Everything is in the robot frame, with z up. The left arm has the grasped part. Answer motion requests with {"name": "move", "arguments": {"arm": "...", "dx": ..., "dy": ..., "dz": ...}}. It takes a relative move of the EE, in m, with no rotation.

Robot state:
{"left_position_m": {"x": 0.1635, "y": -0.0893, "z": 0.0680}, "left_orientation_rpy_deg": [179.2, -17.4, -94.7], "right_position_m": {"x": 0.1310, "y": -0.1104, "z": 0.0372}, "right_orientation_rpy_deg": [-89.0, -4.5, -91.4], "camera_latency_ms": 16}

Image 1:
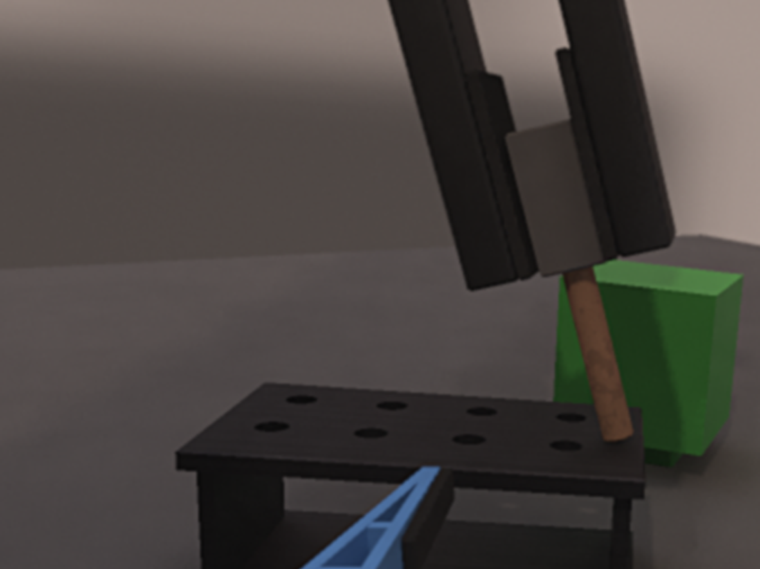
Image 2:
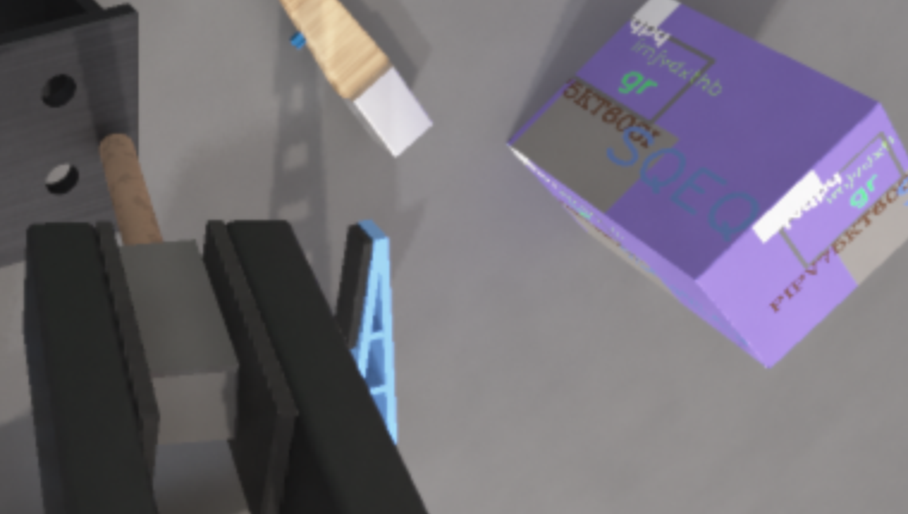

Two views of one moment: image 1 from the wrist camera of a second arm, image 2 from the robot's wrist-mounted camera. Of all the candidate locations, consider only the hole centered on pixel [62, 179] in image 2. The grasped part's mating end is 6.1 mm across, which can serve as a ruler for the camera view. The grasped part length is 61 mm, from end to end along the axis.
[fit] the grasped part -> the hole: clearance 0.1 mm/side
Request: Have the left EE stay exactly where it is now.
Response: {"name": "move", "arguments": {"arm": "left", "dx": 0.0000, "dy": 0.0000, "dz": 0.0000}}
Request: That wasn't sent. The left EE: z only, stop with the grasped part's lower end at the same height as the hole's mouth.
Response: {"name": "move", "arguments": {"arm": "left", "dx": 0.0000, "dy": 0.0000, "dz": -0.0009}}
